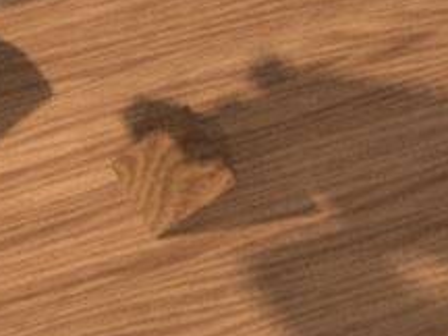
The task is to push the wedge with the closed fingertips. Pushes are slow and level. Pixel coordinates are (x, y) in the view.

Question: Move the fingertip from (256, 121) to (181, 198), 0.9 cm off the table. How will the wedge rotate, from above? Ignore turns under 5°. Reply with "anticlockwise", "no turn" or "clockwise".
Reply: clockwise
